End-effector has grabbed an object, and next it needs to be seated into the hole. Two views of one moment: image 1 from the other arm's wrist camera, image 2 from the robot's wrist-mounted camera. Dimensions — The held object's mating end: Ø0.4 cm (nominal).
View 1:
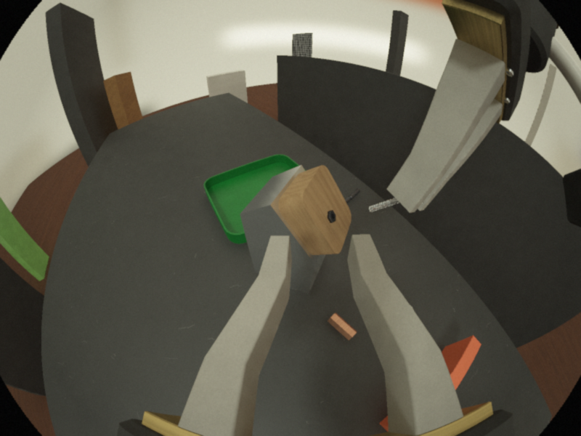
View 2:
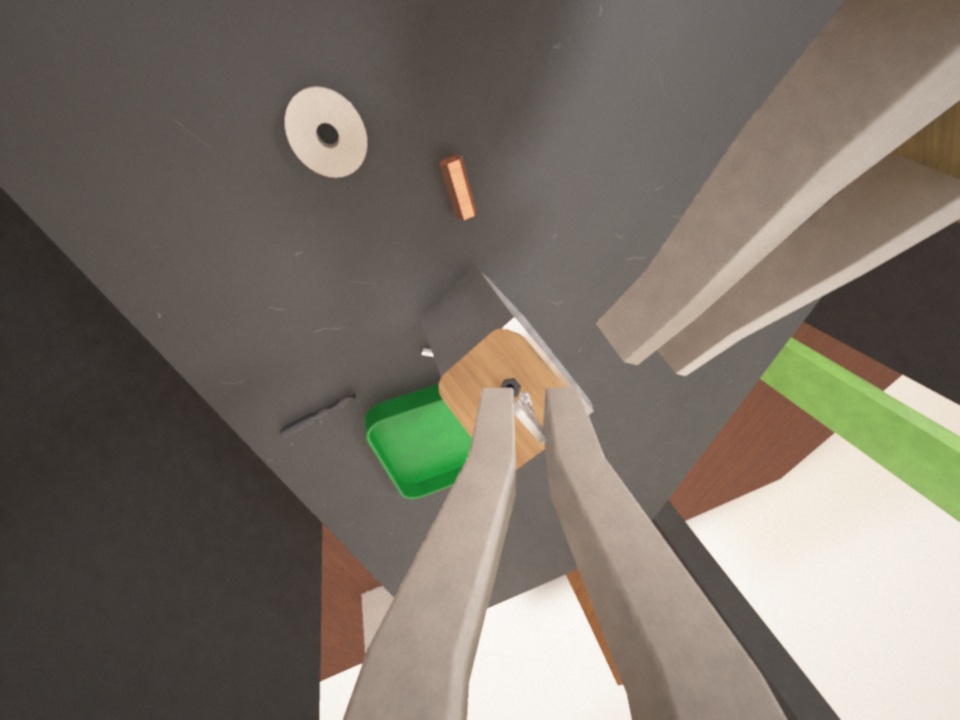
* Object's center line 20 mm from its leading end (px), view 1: [396, 200]
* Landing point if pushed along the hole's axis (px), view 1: [324, 217]
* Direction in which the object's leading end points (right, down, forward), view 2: [0.08, -0.11, 0.99]
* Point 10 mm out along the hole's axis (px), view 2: [505, 390]
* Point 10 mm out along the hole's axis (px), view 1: [343, 214]
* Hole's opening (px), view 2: [510, 388]
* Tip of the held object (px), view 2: [524, 396]
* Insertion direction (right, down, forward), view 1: [-0.74, 0.15, 0.66]
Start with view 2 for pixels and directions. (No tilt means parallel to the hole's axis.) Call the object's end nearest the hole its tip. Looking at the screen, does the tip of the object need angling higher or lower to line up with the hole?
Lower
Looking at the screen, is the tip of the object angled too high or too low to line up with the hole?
Too high
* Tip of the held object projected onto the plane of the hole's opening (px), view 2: [536, 387]
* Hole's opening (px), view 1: [333, 216]
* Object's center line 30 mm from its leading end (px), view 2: [529, 418]
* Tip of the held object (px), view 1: [370, 209]
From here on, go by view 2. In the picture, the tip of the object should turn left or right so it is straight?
right
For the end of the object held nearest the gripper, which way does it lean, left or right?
right
